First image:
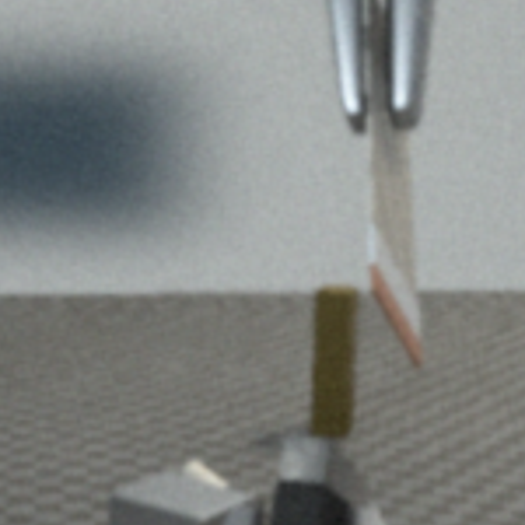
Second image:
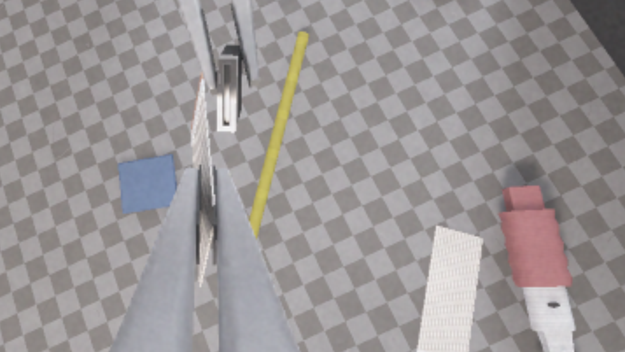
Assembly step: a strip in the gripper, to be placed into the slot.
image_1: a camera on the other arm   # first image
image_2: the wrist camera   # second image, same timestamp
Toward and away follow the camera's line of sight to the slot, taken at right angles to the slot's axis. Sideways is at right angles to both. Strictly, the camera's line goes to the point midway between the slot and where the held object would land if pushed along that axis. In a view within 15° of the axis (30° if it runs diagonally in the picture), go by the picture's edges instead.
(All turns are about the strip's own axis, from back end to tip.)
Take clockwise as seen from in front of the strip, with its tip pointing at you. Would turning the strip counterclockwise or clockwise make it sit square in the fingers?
Clockwise
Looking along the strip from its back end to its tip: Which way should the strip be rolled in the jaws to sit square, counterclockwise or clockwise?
Counterclockwise
